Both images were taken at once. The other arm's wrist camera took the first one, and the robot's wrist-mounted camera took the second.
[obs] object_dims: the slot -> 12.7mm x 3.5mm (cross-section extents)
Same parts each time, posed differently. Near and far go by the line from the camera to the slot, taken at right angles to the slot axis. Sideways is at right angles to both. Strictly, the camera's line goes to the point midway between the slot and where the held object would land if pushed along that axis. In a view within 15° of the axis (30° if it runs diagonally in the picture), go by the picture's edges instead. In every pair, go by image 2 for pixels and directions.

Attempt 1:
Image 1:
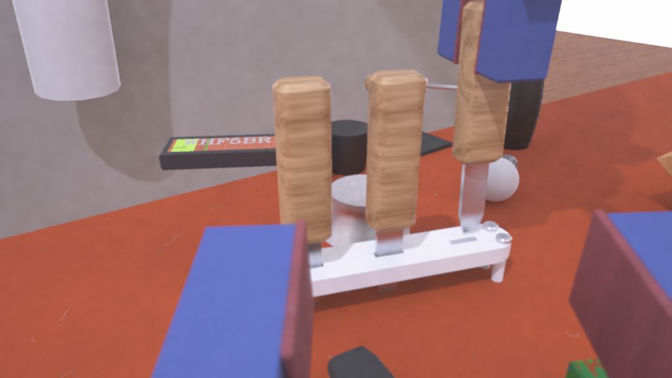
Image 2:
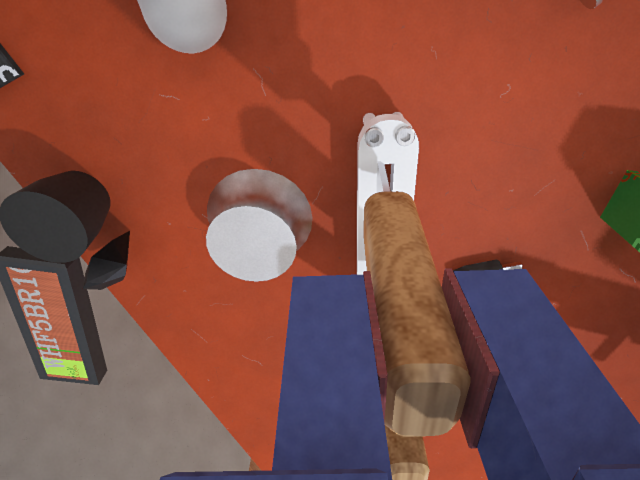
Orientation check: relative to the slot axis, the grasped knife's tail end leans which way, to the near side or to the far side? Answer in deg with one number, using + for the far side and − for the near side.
1
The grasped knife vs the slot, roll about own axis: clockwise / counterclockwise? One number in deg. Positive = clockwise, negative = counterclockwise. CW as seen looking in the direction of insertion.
0
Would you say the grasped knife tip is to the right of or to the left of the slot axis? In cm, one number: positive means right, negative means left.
-0.25
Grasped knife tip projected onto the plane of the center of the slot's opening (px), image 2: (377, 167)
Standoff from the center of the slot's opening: 0.17 cm

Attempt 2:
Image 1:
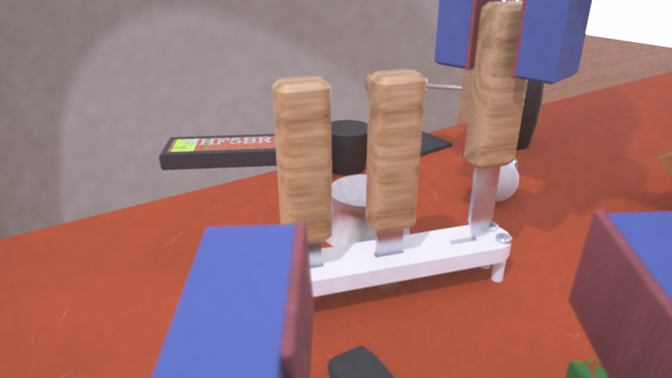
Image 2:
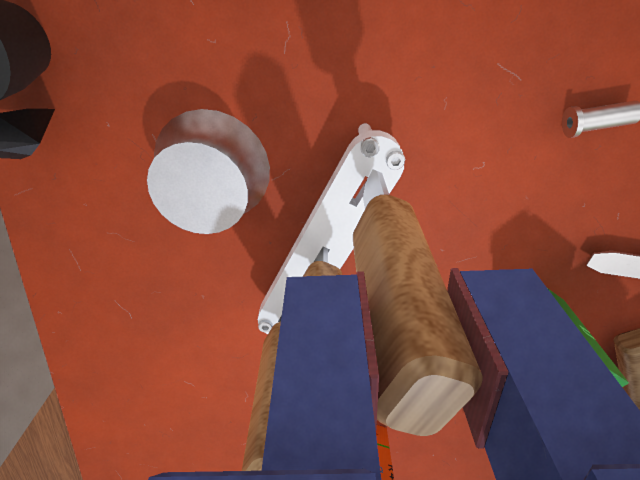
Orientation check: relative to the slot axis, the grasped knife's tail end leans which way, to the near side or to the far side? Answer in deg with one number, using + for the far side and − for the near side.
0
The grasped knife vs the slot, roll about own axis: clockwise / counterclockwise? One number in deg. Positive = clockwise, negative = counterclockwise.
-5
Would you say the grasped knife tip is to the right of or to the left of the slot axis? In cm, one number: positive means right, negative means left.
0.45
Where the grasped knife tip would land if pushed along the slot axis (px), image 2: (369, 175)
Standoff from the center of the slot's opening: 0.17 cm

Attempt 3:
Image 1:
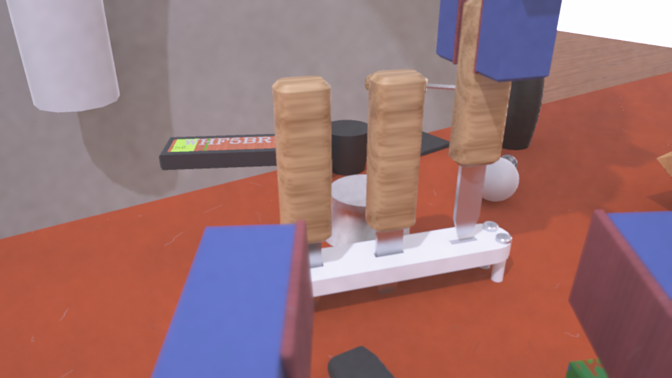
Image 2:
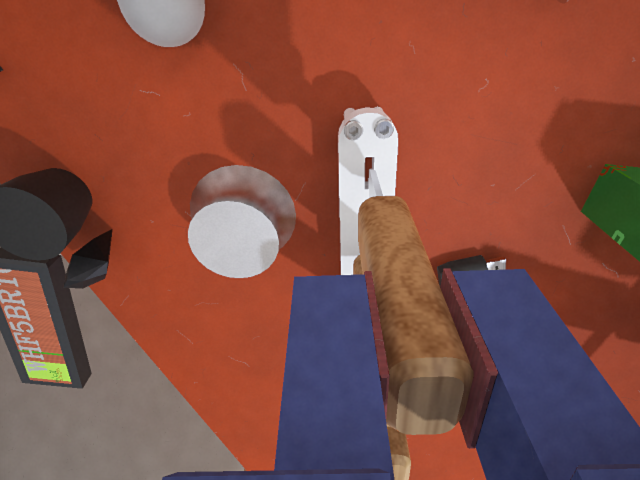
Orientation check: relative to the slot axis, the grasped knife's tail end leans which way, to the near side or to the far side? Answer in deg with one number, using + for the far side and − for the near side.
0
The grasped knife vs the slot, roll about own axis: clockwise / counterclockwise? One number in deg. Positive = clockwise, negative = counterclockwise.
0
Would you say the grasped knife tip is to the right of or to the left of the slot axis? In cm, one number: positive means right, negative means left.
0.00
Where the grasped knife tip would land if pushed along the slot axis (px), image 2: (369, 173)
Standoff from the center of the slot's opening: 0.34 cm

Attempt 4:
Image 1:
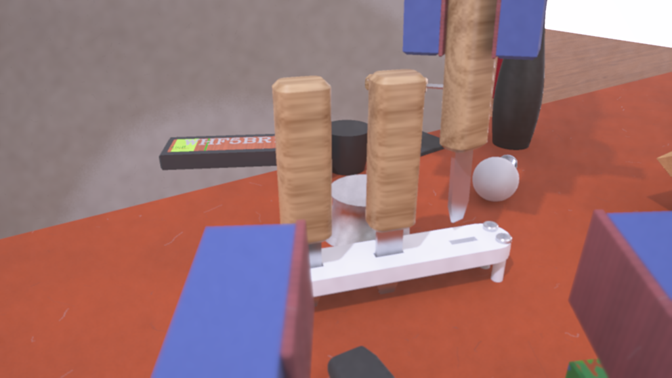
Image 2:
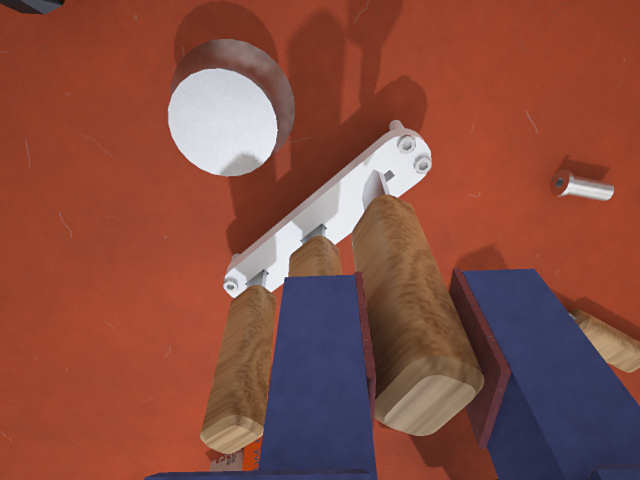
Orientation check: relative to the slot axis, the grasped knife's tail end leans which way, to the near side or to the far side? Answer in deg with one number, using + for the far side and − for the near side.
-3
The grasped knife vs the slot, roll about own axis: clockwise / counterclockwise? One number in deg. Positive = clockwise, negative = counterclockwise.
-21
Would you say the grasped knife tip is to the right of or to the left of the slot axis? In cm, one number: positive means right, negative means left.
-0.25
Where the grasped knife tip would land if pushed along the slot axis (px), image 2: (367, 170)
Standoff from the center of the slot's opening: 0.62 cm

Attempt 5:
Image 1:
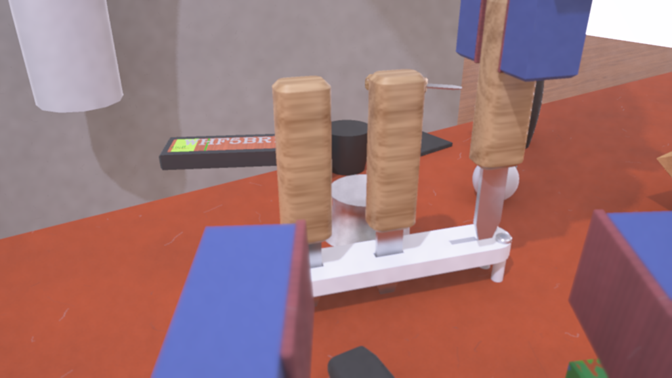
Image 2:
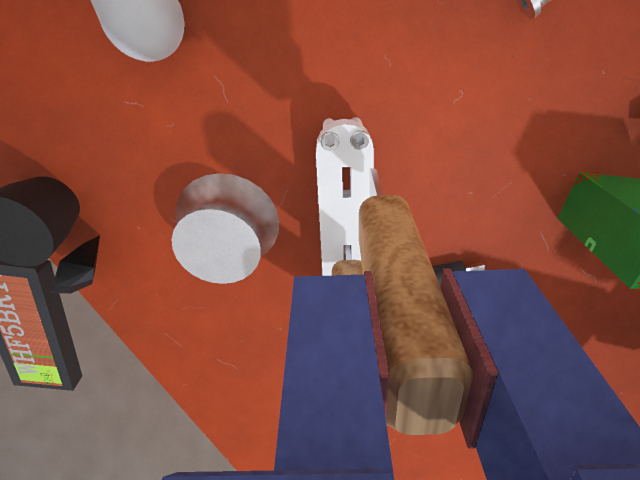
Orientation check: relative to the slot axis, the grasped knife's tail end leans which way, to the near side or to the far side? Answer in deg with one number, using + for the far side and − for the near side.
0
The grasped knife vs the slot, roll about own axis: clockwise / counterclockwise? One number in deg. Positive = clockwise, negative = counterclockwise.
0
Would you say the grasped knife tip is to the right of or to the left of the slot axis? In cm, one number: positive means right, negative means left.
0.92
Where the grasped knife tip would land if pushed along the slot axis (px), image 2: (369, 170)
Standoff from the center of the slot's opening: 0.53 cm
